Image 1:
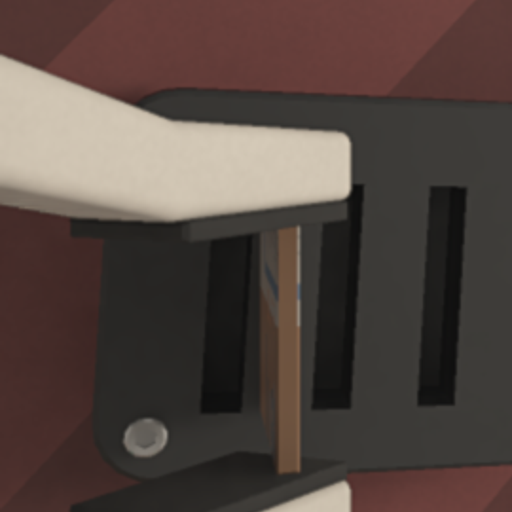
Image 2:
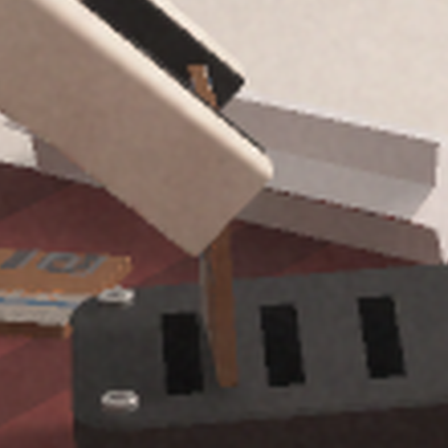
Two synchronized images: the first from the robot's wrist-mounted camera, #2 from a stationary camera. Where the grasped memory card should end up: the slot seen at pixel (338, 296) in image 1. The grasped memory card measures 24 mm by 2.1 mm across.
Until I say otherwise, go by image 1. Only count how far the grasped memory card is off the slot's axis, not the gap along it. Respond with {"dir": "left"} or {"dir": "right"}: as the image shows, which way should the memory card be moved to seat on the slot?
{"dir": "right"}

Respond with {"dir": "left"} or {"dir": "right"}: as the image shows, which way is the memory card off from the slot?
{"dir": "left"}

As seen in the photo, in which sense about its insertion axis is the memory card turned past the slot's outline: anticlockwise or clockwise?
anticlockwise
